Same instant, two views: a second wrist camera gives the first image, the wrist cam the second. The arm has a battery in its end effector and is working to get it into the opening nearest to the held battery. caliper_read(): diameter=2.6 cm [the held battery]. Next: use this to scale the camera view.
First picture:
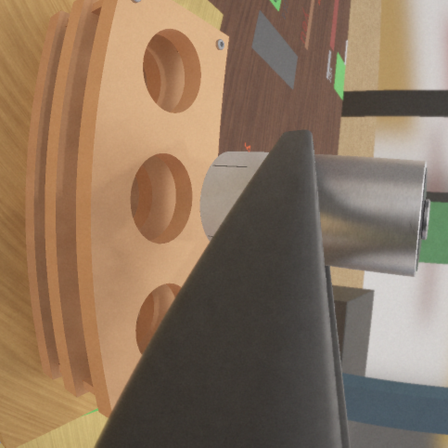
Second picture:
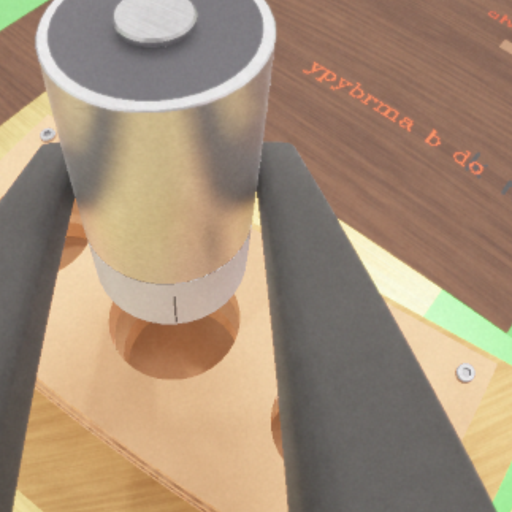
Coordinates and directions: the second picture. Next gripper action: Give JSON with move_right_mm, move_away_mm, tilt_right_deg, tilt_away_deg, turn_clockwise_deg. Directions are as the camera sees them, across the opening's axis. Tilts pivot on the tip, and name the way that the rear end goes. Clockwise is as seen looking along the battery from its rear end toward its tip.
{"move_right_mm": -1.8, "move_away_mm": -2.0, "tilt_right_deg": -3, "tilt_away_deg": 0, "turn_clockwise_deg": 0}
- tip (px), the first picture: [228, 200]
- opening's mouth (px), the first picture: [164, 198]
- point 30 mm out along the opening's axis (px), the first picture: [250, 202]
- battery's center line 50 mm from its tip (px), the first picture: [422, 219]
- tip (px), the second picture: [170, 255]
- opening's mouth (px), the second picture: [173, 317]
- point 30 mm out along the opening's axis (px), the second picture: [157, 241]
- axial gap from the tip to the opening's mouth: 21.5 mm
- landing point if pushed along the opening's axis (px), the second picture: [180, 307]
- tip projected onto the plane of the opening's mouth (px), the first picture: [170, 197]
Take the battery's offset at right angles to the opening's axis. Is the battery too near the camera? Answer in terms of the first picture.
No
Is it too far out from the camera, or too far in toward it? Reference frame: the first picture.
Too far out from the camera, 2.6 mm.
